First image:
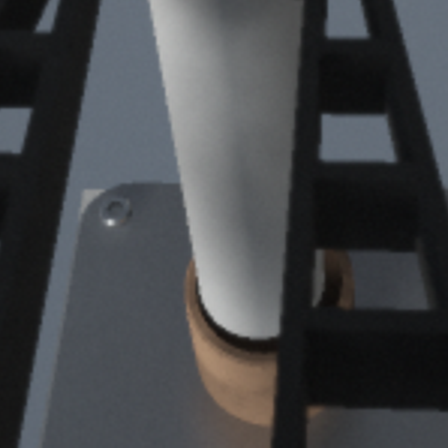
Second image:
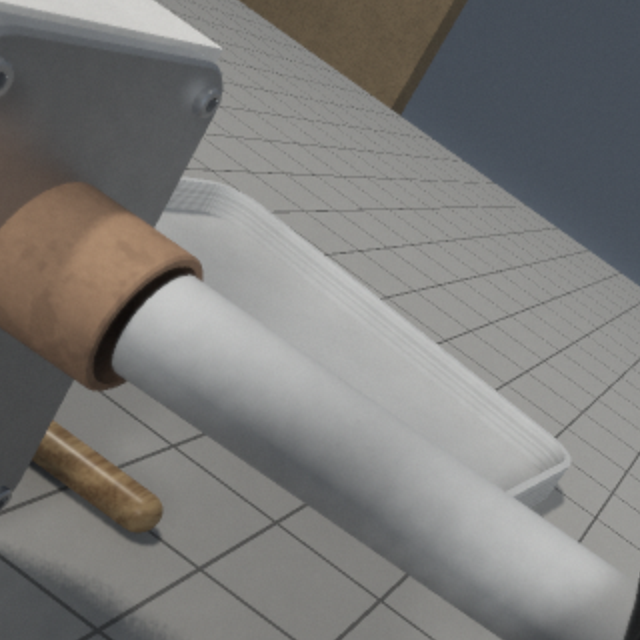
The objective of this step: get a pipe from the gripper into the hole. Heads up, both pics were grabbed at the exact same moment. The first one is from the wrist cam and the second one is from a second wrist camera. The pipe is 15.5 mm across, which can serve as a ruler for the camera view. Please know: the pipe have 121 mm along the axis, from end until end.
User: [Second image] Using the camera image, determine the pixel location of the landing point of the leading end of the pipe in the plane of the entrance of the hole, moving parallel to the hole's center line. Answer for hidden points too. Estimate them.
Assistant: (150, 320)
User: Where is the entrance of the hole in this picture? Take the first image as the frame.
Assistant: (269, 282)
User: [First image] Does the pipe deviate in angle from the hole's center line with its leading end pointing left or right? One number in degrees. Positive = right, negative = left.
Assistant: 0
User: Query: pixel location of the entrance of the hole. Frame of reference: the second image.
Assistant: (147, 325)
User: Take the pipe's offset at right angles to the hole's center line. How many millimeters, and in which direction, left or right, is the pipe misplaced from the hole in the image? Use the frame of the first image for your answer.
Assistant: 0.8 mm, left
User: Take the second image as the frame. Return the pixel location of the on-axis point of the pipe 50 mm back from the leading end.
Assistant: (479, 548)
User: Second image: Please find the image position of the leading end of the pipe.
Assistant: (157, 325)
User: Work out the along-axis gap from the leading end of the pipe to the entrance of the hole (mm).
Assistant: 1.2 mm
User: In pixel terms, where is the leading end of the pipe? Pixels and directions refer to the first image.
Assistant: (261, 278)
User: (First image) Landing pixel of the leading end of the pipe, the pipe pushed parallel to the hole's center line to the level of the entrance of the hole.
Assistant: (262, 282)
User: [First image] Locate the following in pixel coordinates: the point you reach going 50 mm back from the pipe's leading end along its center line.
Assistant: (232, 29)
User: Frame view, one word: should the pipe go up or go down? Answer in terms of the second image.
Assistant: down
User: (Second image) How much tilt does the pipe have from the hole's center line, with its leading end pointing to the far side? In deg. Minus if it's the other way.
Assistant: 0
